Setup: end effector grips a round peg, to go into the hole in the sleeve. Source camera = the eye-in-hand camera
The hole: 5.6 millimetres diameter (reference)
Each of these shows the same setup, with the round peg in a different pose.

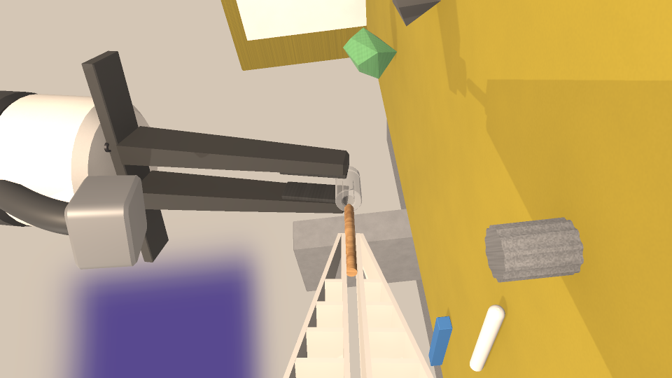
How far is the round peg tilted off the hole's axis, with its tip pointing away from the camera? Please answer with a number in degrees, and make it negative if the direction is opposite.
0.1
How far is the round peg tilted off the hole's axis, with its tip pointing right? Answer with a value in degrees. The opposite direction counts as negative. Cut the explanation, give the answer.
0.2
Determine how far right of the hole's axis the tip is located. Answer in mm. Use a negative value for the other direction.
0
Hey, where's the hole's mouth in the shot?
(348, 201)
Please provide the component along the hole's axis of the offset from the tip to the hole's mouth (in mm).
3 mm

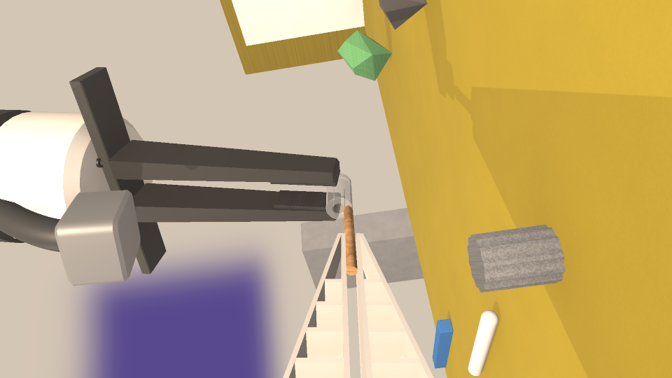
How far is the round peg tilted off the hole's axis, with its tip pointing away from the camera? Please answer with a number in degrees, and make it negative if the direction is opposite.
2.1
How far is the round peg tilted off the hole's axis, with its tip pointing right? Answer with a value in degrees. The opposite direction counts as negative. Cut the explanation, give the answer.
-0.6
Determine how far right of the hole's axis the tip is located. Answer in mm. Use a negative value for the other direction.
4
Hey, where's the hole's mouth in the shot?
(339, 209)
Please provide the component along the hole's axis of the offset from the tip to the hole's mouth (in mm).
0 mm

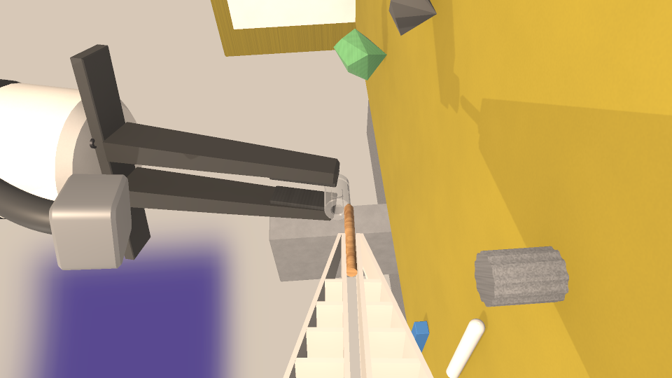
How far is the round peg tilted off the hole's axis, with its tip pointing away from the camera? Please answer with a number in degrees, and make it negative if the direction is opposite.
1.3
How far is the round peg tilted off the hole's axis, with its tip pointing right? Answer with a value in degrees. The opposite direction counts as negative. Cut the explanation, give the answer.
1.0
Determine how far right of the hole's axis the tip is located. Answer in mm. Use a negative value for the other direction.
5
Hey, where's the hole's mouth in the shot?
(337, 210)
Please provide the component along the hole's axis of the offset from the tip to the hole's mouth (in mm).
2 mm
